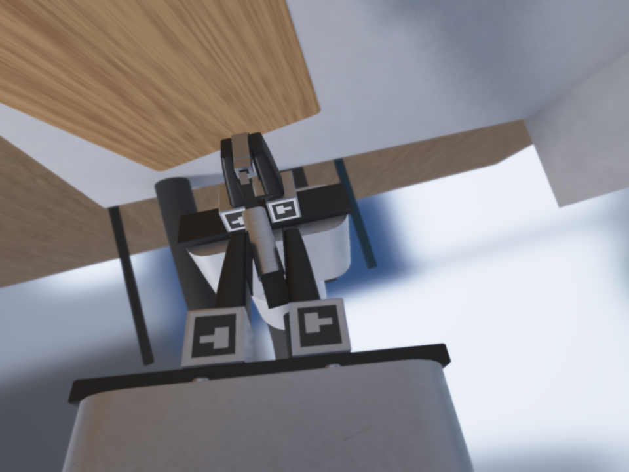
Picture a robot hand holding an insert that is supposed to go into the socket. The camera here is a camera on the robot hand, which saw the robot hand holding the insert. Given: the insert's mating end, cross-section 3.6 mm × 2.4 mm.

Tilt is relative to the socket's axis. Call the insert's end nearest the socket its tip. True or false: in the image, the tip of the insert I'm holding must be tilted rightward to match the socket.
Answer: True
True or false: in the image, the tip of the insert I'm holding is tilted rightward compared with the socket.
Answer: False
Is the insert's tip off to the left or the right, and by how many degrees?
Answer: The left, 7°
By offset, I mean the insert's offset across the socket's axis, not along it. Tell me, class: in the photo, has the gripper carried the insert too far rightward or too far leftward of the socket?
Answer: It has carried it too far leftward.
